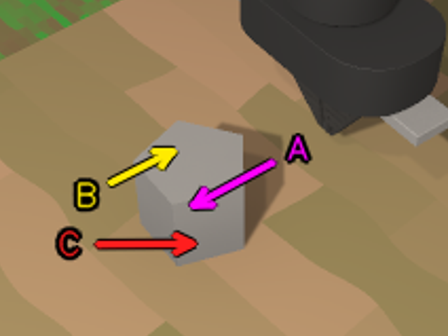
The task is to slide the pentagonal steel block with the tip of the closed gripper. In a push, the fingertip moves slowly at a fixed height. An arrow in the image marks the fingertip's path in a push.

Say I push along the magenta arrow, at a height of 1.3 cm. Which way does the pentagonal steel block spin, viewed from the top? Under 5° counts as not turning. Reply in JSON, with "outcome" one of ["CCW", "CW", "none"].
{"outcome": "none"}
